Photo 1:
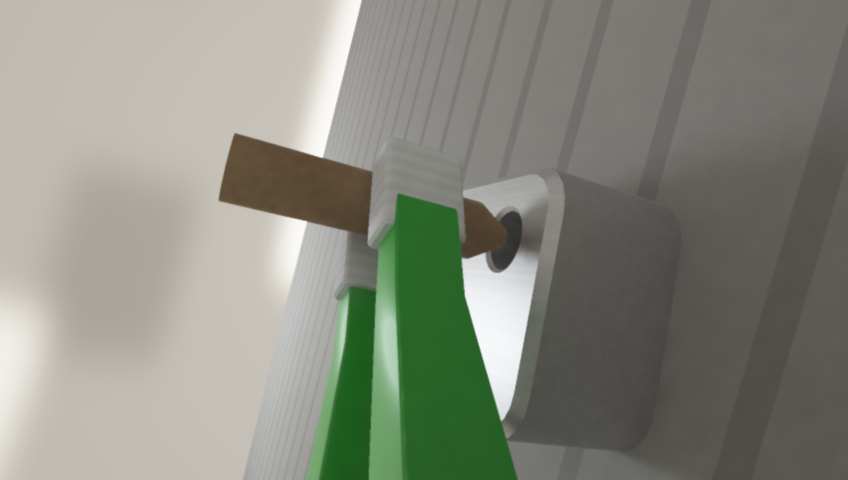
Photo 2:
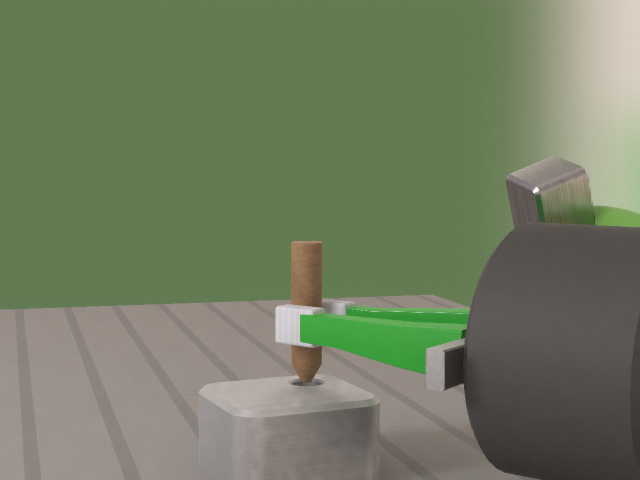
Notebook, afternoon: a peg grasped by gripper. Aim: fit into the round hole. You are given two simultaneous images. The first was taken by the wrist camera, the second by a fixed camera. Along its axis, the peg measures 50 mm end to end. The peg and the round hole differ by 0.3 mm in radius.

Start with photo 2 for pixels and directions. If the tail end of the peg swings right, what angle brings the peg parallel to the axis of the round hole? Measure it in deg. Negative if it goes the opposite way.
0
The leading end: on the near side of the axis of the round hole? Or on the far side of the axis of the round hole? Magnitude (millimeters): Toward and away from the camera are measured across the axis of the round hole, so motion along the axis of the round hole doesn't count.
far side, 0.2 mm
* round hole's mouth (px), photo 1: (502, 239)
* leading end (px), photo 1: (502, 238)
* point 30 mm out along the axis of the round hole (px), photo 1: (349, 199)
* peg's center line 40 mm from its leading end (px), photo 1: (288, 183)
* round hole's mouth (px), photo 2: (306, 382)
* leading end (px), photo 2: (306, 381)
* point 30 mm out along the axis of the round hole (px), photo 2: (306, 297)
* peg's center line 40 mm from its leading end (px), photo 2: (306, 269)
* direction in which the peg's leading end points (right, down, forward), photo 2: [0.00, 1.00, 0.08]
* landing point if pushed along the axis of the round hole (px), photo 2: (306, 382)
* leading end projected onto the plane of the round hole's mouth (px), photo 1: (503, 238)
